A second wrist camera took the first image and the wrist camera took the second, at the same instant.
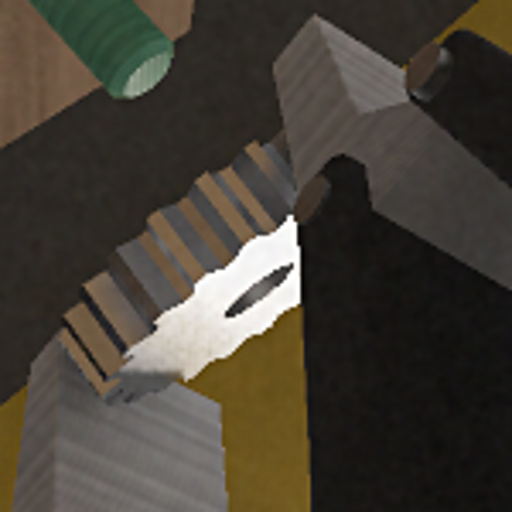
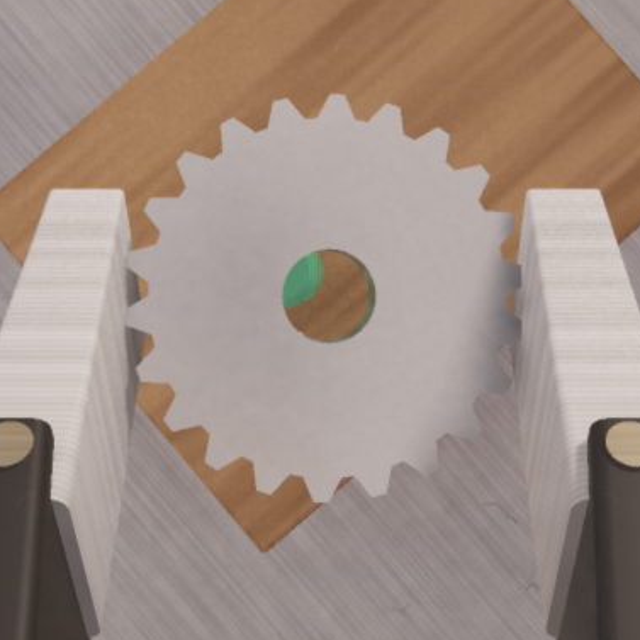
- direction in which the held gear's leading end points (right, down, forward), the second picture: [-0.07, 0.08, 0.99]
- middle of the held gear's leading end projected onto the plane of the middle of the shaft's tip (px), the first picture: x=107, y=112
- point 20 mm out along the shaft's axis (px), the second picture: x=272, y=269
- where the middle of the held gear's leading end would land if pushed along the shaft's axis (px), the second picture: x=327, y=292
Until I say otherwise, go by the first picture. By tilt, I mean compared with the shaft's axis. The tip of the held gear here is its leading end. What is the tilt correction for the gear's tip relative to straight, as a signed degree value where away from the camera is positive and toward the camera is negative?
+1.8°
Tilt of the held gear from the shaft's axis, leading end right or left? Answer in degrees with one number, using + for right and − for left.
3.8
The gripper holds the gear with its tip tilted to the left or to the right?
The tip is tilted to the right.
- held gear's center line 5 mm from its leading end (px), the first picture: x=241, y=267
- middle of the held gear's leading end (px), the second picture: x=324, y=294
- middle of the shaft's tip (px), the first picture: x=148, y=75
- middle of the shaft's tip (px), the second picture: x=281, y=270
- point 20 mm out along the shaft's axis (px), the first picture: x=256, y=194
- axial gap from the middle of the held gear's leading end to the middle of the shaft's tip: 20.3 mm
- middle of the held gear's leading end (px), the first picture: x=215, y=234
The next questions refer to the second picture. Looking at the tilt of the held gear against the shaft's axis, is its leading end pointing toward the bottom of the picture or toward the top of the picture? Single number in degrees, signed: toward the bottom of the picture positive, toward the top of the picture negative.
0.0
